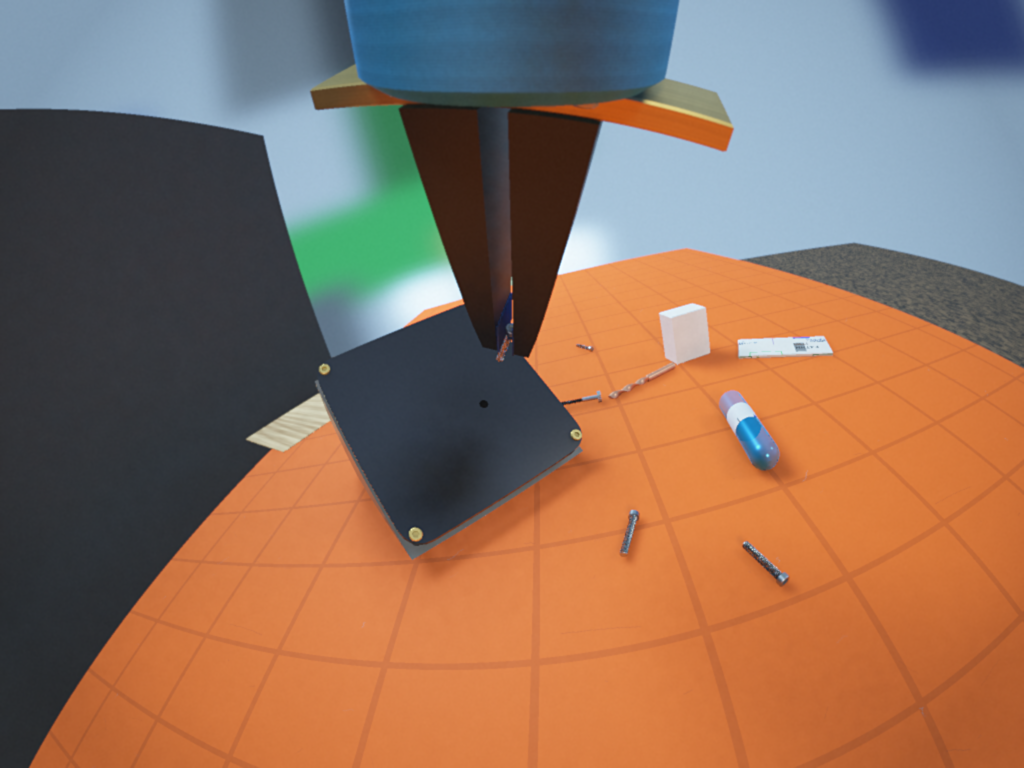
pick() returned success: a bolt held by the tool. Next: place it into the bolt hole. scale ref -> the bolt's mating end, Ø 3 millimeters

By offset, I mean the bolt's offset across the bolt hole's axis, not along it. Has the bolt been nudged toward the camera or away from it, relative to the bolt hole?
Toward it
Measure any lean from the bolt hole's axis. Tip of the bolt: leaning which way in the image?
Left
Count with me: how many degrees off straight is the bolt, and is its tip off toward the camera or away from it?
6 degrees, away from the camera.
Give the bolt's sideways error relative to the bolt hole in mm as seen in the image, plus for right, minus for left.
+1.0 mm
